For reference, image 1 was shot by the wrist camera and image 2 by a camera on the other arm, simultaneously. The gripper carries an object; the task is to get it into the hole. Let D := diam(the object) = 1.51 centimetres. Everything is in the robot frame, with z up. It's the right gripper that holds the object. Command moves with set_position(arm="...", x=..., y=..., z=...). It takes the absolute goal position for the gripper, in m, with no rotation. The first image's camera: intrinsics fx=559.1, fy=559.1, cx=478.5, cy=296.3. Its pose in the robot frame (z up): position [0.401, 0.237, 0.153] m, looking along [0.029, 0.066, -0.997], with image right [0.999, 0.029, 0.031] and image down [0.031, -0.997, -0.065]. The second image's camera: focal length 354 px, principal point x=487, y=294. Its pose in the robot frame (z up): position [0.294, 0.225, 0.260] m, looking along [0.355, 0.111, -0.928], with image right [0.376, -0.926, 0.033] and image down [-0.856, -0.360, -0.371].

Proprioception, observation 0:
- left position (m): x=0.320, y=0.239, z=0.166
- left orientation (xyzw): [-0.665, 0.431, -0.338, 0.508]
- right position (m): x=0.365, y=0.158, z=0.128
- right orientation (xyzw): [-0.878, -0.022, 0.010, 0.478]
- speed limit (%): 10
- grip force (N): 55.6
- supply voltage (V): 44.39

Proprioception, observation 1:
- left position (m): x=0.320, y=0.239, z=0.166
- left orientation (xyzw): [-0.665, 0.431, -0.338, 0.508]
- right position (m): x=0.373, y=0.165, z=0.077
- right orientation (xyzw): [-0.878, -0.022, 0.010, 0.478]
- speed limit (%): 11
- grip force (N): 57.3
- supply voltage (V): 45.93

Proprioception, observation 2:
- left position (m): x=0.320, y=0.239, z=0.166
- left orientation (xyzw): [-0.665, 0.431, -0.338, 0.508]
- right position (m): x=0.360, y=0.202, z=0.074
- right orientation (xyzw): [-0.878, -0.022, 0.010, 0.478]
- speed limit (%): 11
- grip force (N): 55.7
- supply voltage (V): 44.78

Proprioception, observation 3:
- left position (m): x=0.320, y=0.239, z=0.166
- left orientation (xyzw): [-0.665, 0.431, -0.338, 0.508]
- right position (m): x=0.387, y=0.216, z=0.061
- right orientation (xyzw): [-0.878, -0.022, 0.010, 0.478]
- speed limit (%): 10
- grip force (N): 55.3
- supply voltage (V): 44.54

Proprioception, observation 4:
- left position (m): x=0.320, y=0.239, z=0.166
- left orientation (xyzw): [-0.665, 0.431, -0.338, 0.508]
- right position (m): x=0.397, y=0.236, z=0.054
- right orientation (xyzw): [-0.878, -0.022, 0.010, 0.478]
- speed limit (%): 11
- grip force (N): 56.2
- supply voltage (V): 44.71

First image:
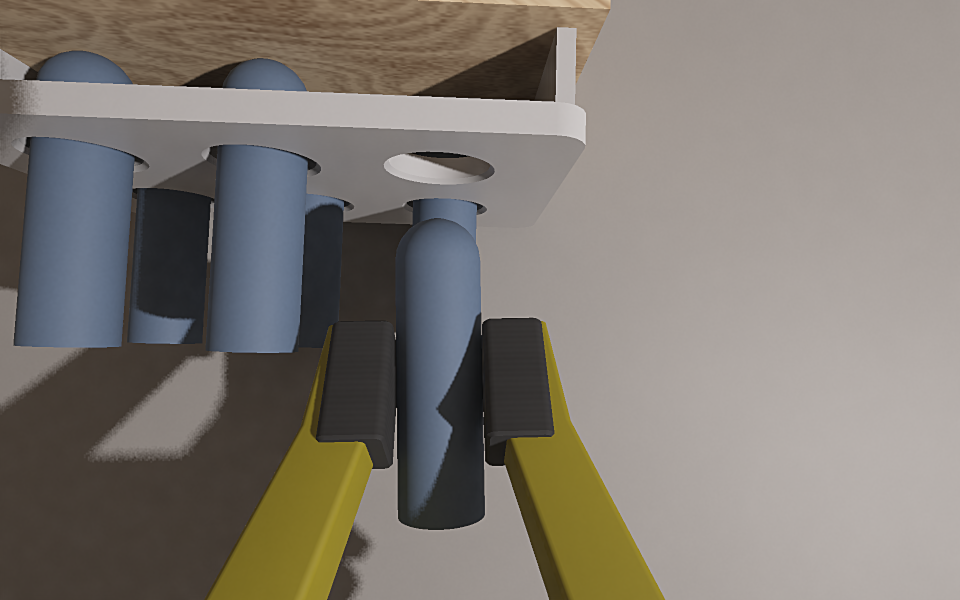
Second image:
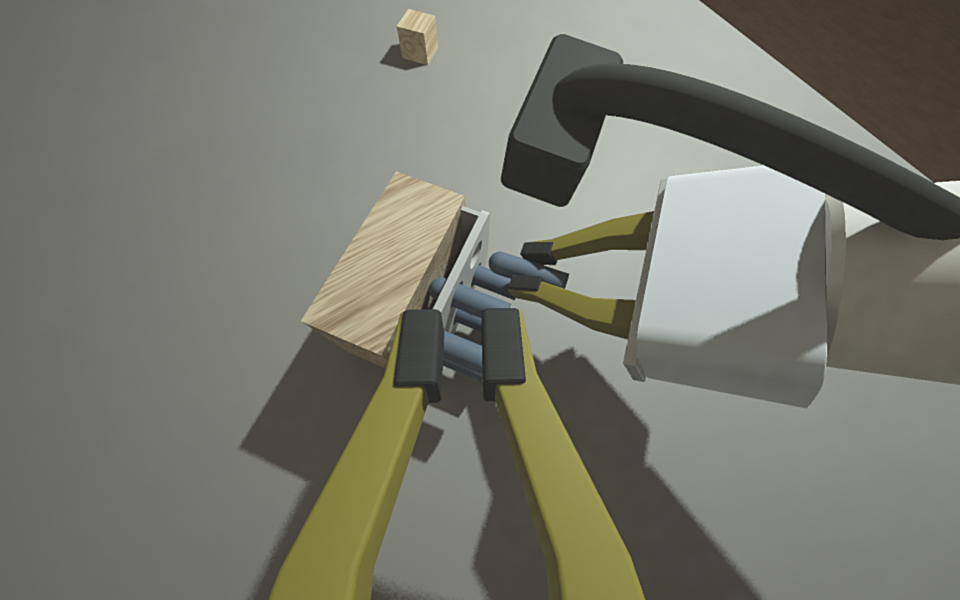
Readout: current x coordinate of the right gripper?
0.397 m
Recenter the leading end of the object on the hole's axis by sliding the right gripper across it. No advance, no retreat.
set_position(arm="right", x=0.397, y=0.236, z=0.054)
